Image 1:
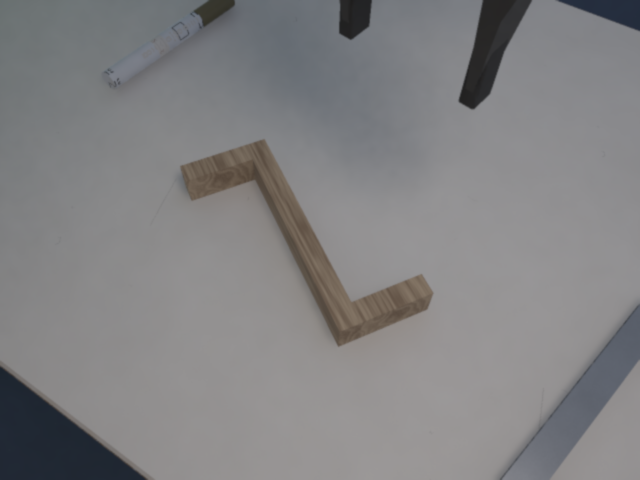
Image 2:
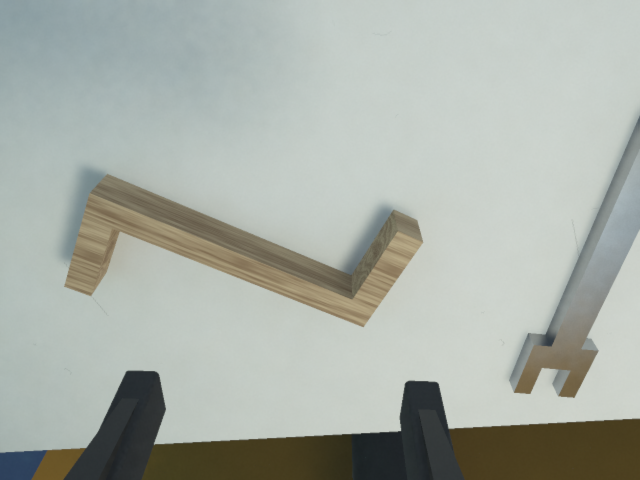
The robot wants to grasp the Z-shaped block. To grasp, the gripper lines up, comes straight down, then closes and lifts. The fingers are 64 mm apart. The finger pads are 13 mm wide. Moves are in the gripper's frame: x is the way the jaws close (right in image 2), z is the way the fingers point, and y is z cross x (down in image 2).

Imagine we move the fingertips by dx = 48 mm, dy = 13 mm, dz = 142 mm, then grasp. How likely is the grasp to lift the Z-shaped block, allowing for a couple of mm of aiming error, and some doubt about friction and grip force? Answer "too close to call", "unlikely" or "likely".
unlikely
